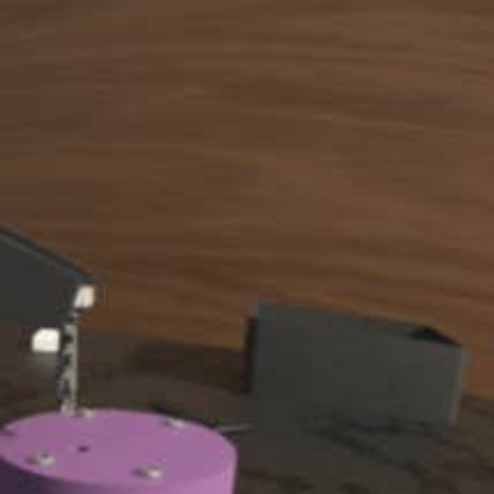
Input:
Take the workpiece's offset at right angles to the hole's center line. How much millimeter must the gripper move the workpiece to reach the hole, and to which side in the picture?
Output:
4.4 mm to the right
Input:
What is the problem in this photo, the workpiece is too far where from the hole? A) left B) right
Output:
A
